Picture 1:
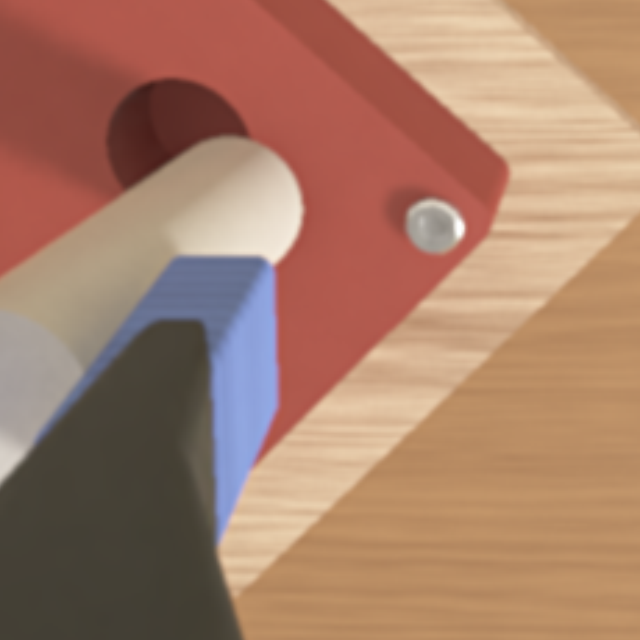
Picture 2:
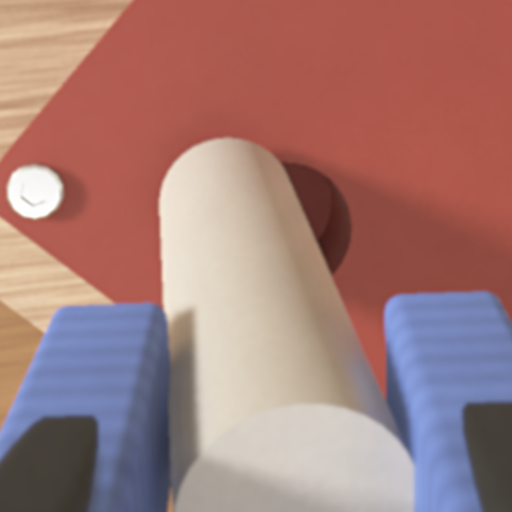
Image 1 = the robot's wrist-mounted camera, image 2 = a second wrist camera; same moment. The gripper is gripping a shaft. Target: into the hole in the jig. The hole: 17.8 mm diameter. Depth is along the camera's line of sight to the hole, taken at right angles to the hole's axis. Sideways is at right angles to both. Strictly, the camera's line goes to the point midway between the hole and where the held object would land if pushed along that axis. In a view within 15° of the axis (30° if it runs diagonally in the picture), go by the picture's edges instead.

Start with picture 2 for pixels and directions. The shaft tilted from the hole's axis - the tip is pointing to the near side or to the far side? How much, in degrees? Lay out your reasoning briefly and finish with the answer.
Tip at x=226, y=201
50 mm back along its center line: x=286, y=462
If it were straight, that would be at x=286, y=387
The difference has a component of 71.1 px to the far side
At about 13.47 px/mm, that's 71.1 / 13.47 = 5.3 mm
Its back end leans asin(5.3 / 50) = 6° that way, so its tip points to the near side
Answer: 6 degrees to the near side
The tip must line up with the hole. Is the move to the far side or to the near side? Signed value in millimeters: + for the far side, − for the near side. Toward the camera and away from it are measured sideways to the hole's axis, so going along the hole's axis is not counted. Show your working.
Picture 2: tip at x=226, y=201, hole at x=283, y=230
Picture 1: tip at x=233, y=205, hole at x=179, y=150
Let g be the gap along the axis, d the offset away from picture 2's camera, and s the offset to the right in picture 2
s ≈ -5.1 mm
In picture 2 it looks -6.2 mm out along the axis: 0.32 g + 0.95 d + 0.06 s = -6.2
In picture 1 it looks 0.2 mm out along the axis: 0.49 g - 0.36 d + 0.79 s = 0.2
Solving: g = 3.3 mm, d = -7.3 mm
Answer: 7.3
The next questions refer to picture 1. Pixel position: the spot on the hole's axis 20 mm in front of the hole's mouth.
x=108, y=218
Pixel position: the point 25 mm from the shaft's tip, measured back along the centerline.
x=148, y=277
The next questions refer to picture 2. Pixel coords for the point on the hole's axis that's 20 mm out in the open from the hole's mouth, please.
x=310, y=285
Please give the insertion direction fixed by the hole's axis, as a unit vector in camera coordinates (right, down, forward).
[-0.12, -0.11, 0.99]
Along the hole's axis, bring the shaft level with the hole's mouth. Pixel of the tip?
x=224, y=194
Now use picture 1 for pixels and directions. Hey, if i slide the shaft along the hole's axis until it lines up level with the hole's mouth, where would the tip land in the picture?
x=242, y=194
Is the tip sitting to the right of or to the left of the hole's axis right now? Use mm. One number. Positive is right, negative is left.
7.3
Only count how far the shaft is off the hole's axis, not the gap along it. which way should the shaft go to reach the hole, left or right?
left
